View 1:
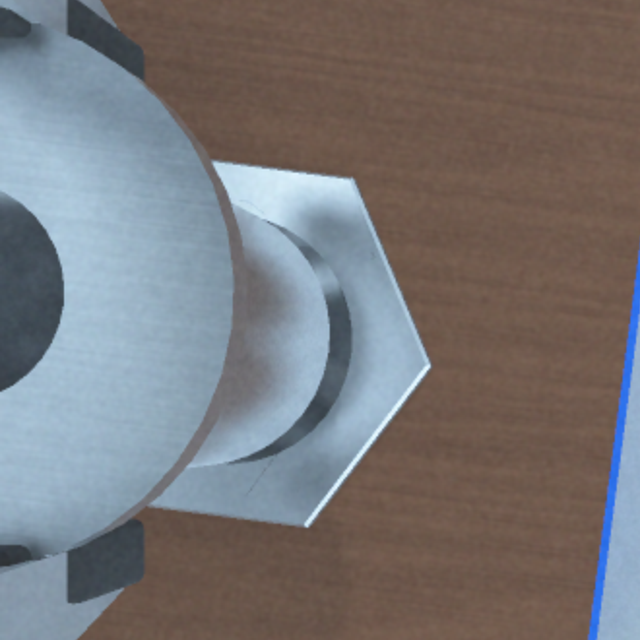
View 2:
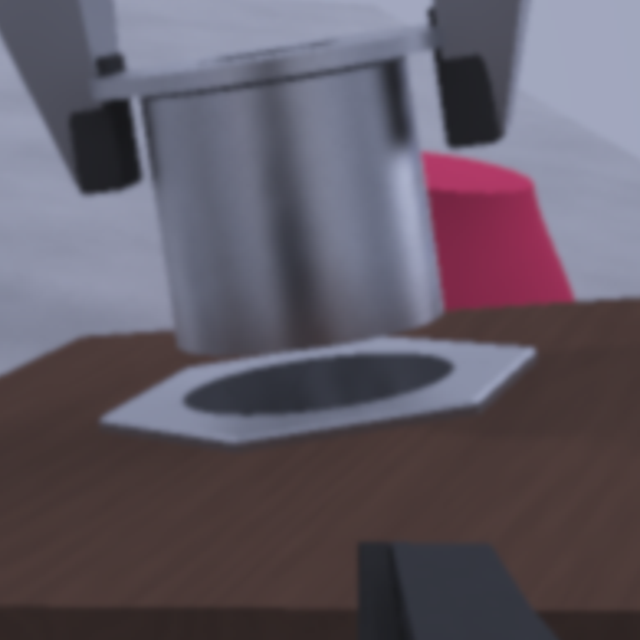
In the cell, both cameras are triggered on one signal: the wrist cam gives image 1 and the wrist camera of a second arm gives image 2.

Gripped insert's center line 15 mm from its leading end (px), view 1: (105, 317)
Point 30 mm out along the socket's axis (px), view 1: (31, 305)
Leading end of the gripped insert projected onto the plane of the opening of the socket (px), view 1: (228, 339)
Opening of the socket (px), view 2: (316, 382)
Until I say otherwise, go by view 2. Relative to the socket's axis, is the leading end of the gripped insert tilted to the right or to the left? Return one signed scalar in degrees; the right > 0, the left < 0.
0
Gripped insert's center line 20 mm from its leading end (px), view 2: (282, 148)
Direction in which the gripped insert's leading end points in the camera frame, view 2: [0.16, 0.98, 0.08]
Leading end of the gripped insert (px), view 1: (197, 333)
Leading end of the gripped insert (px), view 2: (308, 326)
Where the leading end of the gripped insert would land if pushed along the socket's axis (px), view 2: (317, 382)
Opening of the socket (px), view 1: (227, 339)
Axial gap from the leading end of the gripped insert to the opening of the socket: 6.4 mm
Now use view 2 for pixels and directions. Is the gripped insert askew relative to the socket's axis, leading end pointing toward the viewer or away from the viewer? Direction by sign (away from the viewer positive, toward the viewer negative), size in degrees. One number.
0
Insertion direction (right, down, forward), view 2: [0.16, 0.98, 0.08]
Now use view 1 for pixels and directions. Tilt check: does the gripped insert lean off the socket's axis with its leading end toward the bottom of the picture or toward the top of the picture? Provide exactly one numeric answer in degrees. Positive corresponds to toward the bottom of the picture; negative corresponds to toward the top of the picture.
0
